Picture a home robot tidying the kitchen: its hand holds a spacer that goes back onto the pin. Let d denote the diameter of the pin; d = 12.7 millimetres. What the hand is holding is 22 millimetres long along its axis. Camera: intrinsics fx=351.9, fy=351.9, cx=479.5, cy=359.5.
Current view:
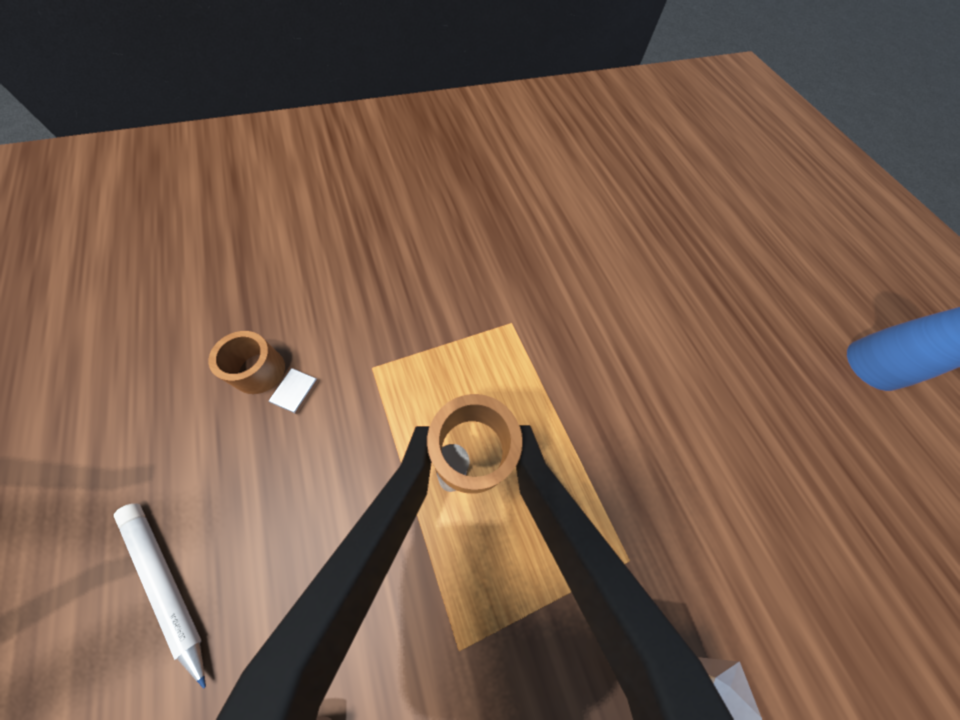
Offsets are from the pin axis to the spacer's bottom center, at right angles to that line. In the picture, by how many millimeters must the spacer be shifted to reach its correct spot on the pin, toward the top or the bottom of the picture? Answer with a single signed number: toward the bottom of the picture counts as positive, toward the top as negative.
+3.2 mm
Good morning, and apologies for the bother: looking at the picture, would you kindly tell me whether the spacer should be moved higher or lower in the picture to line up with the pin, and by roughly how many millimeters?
Lower, by 3.2 mm
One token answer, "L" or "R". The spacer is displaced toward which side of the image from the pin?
R
